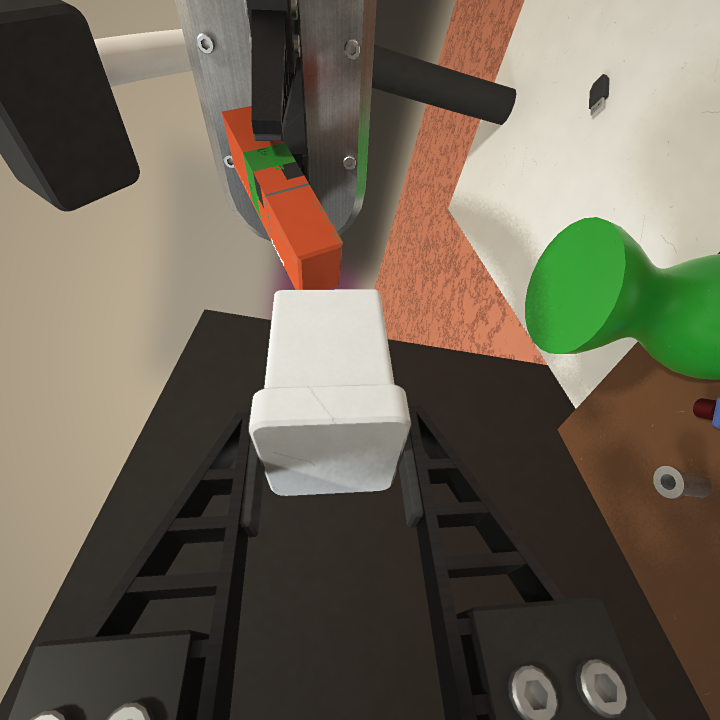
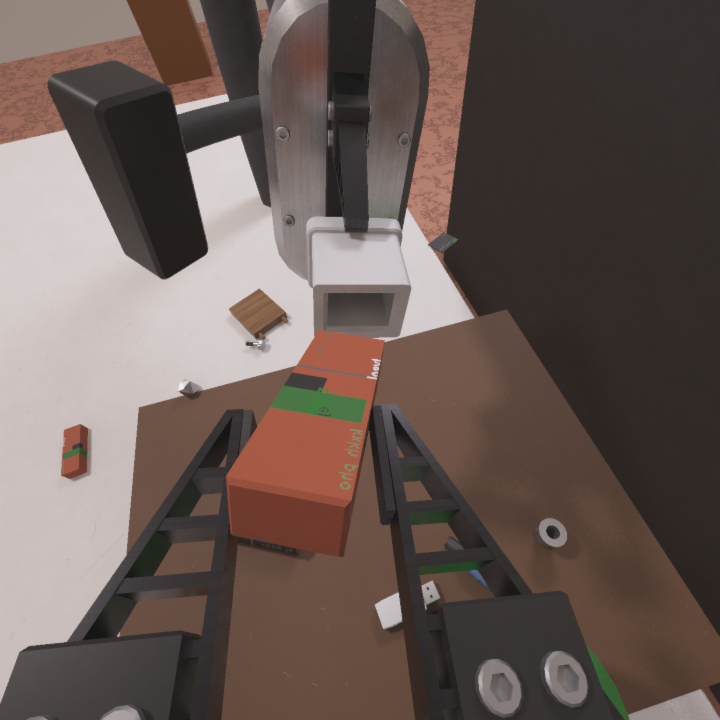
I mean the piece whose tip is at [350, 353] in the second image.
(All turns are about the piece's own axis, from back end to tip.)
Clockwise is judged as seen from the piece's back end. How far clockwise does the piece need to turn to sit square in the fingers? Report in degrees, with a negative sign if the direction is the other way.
-4

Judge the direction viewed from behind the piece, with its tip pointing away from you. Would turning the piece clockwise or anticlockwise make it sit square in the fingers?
Anticlockwise

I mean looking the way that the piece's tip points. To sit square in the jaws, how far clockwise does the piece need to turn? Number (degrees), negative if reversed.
-4

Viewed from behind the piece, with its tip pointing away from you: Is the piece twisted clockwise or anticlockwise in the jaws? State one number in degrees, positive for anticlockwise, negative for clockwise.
-4
